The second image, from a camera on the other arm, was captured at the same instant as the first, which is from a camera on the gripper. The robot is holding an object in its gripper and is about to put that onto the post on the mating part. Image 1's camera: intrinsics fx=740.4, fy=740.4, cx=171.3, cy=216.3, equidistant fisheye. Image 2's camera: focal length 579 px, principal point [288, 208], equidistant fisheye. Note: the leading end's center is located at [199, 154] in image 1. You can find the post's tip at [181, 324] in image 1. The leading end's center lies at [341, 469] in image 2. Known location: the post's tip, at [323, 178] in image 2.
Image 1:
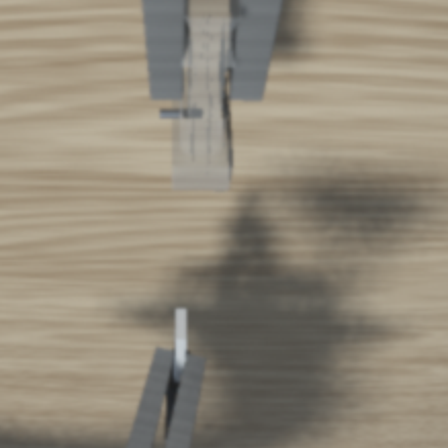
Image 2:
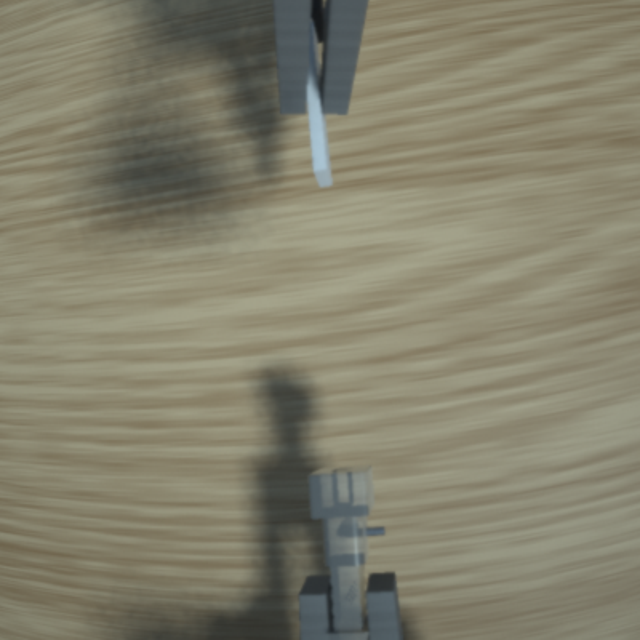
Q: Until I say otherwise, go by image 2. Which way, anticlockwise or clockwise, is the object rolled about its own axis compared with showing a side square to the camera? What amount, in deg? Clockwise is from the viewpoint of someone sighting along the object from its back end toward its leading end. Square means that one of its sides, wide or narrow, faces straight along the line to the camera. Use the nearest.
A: anticlockwise, 7.2 deg
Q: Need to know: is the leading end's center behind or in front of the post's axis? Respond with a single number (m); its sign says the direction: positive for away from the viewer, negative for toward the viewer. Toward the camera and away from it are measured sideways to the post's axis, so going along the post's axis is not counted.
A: 0.0131
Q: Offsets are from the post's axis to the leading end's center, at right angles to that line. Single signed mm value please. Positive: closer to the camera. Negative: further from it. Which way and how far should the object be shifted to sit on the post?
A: 13.1
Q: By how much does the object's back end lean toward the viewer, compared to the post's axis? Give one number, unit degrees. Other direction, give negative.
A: 0.0
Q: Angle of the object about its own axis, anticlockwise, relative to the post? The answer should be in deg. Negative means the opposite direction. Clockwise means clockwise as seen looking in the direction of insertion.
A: 0.0
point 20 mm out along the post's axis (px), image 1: [183, 292]
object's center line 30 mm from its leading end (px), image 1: [207, 49]
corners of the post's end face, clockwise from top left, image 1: [176, 309], [186, 309], [186, 339], [176, 339]
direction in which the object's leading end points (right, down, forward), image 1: [-0.01, 0.48, 0.87]
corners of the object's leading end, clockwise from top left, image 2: [307, 474], [320, 468], [372, 464], [365, 470]
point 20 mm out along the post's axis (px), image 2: [331, 276]
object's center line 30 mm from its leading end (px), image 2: [350, 611]
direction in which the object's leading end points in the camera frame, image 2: [-0.06, -0.92, 0.38]
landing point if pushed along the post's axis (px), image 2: [321, 204]
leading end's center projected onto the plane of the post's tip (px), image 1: [190, 277]
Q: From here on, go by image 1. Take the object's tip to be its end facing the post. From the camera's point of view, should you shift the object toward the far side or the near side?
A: The near side
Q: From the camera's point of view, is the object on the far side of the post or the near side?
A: The far side
